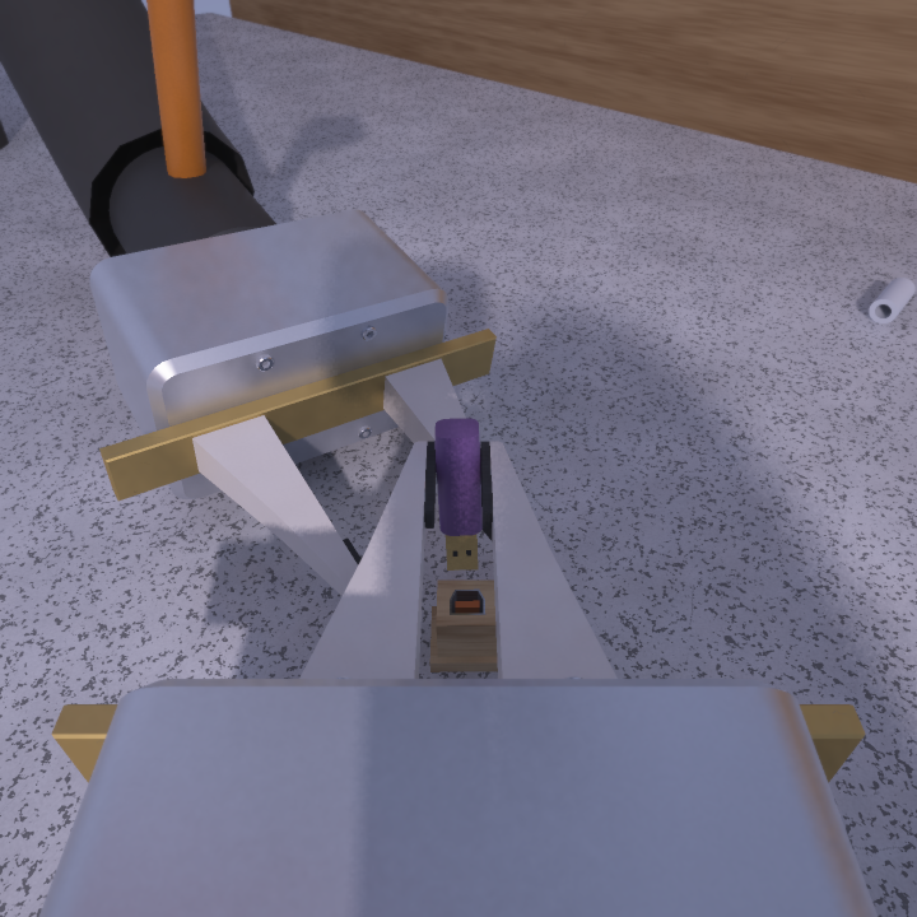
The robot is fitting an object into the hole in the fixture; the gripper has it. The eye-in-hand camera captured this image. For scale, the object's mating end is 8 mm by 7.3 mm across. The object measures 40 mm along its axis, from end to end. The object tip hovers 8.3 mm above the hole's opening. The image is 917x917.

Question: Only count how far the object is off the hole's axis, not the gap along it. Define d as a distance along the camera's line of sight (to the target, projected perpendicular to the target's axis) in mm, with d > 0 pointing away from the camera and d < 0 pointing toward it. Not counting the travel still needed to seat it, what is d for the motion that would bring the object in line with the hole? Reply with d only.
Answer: -6.6
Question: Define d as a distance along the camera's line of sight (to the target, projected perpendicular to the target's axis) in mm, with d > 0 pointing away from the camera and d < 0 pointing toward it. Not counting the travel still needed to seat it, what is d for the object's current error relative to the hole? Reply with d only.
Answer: 6.6
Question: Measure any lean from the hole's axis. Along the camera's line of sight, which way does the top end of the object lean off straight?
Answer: Away from the camera
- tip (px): (462, 561)
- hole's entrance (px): (467, 602)
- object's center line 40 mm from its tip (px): (456, 428)
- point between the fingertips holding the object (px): (458, 448)
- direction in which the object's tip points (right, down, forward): [0.04, 0.86, 0.51]
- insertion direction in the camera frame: [0.01, 0.78, 0.62]
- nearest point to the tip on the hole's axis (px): (467, 580)
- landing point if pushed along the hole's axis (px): (463, 583)
